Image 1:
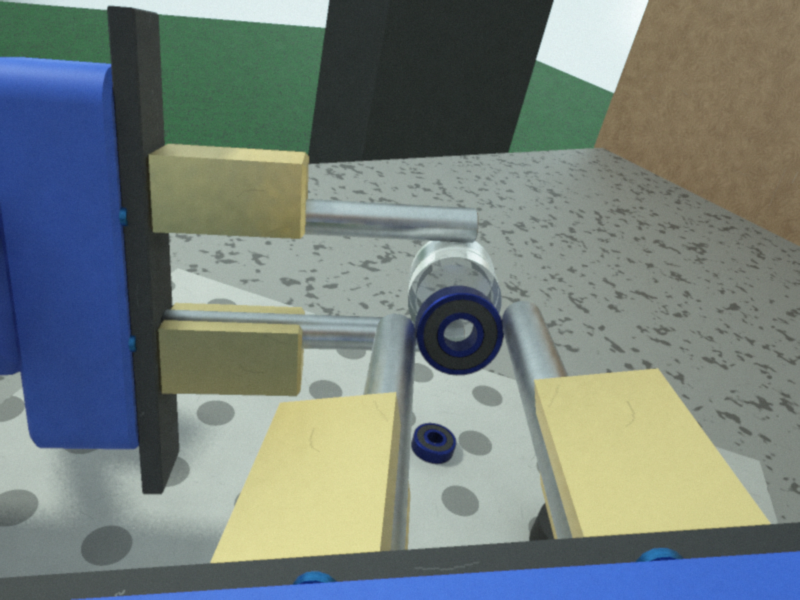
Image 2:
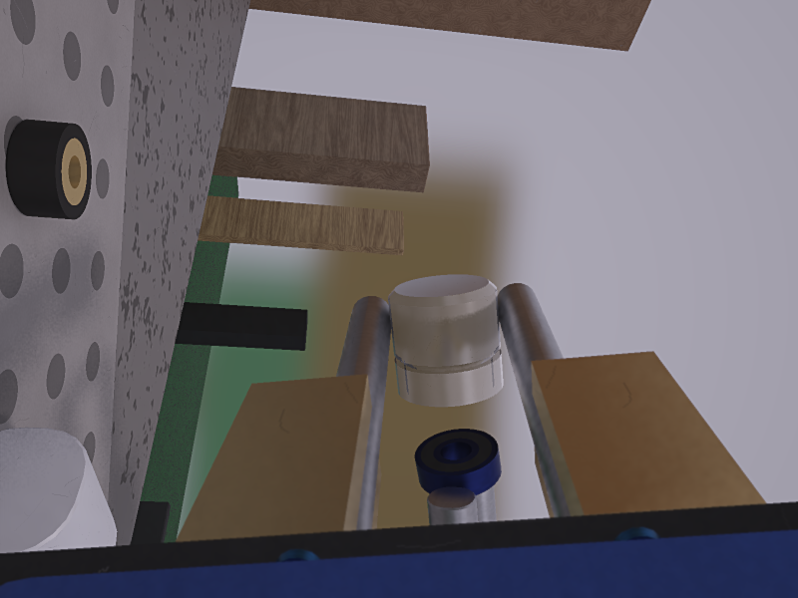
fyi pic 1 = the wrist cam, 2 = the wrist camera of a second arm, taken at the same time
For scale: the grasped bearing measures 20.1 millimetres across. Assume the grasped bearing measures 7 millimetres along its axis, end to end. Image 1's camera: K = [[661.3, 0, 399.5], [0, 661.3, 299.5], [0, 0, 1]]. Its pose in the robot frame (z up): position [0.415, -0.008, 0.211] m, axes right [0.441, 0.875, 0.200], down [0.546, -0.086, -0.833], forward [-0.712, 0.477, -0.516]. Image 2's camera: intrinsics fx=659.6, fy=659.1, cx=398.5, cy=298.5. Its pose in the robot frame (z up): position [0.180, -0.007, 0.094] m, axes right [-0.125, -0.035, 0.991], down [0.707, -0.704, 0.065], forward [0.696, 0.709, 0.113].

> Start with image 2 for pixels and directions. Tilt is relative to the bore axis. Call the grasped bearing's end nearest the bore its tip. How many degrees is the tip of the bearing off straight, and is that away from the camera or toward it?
5.0°, toward the camera
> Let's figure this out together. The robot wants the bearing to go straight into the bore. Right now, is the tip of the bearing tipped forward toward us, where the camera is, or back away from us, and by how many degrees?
Forward toward us, 5.0 degrees.
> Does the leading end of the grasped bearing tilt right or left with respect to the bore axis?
Left
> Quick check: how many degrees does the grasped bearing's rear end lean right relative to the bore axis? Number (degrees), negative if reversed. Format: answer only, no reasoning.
3.9
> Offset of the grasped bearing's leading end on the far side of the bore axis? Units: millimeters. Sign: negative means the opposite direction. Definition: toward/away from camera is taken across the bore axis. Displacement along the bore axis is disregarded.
0.0
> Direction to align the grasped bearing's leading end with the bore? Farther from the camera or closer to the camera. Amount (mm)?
0.0 mm
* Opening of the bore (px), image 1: (454, 301)
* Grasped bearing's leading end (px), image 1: (456, 326)
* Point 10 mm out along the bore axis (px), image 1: (455, 316)
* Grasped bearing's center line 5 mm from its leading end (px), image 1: (459, 333)
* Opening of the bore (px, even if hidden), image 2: (450, 385)
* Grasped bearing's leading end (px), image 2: (456, 450)
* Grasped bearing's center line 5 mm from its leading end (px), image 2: (459, 468)
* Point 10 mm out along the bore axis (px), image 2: (453, 425)
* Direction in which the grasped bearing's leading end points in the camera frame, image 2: [-0.17, -0.93, -0.32]
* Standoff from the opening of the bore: 16.6 mm
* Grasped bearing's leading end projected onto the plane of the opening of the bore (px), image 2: (450, 385)
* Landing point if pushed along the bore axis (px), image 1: (454, 301)
